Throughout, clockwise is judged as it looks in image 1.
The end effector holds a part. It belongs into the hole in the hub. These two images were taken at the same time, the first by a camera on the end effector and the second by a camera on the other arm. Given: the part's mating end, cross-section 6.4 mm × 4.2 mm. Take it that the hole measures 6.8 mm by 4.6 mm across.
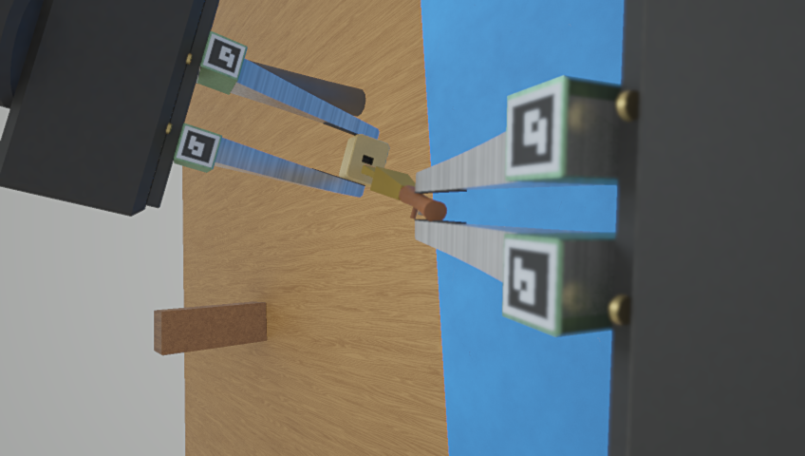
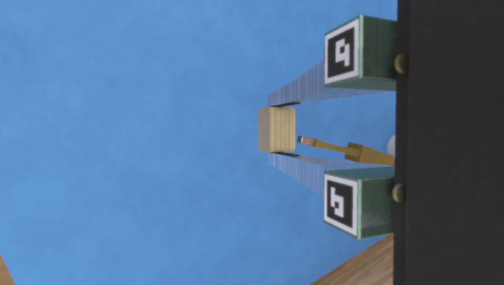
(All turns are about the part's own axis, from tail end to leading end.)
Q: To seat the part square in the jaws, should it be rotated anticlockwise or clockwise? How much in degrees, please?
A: 11° anticlockwise
